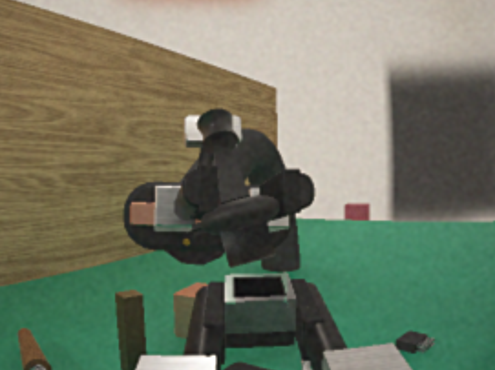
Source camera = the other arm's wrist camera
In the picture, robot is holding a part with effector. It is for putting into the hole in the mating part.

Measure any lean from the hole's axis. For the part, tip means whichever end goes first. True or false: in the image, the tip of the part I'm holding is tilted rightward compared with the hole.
True

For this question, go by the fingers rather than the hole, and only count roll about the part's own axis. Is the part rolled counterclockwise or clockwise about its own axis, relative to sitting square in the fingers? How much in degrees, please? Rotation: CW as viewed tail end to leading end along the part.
clockwise, 13 degrees

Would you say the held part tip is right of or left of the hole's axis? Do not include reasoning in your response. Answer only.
left

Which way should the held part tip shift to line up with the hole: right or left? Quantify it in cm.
right, 0.24 cm

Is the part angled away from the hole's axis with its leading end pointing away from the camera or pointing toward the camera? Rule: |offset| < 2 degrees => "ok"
toward
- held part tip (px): (252, 261)
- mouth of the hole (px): (258, 286)
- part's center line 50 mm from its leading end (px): (223, 152)
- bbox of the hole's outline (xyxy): [235, 276, 284, 296]
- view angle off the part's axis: 89 degrees
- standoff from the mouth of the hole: 1.34 cm
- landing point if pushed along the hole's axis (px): (253, 289)
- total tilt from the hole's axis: 24 degrees
